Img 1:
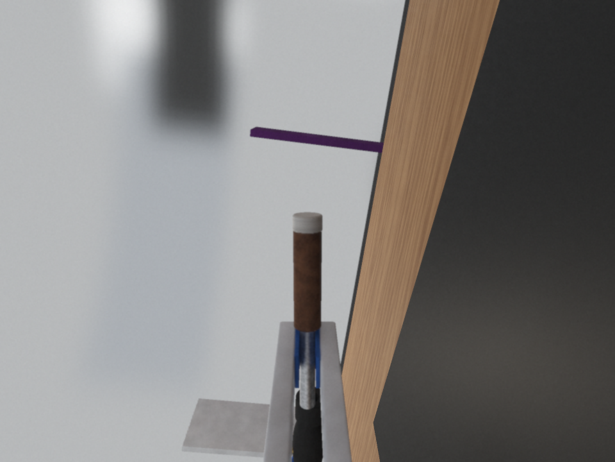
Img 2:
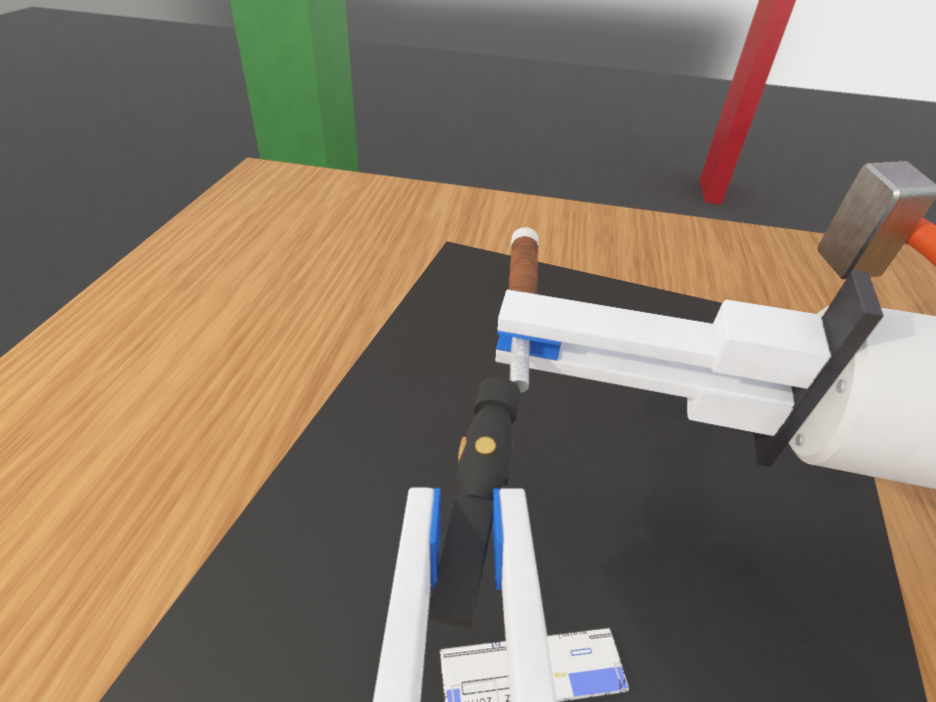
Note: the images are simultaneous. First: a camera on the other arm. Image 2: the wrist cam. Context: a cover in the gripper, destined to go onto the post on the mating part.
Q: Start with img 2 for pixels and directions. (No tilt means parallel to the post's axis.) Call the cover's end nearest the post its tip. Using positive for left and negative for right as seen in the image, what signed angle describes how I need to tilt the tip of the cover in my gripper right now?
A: 6°

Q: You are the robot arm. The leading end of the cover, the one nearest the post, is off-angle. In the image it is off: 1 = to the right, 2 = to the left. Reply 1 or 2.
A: 1

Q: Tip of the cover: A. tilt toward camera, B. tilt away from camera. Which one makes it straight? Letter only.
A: A

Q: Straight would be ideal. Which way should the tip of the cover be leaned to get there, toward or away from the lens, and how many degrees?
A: Toward the lens, 3°

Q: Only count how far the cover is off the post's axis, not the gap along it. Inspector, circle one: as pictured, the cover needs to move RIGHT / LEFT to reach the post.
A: Right

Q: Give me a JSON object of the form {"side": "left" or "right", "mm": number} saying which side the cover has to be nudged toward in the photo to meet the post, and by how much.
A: {"side": "right", "mm": 7.3}

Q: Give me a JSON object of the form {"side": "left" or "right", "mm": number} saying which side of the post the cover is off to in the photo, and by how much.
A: {"side": "left", "mm": 7.3}

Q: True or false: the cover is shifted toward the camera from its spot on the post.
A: False
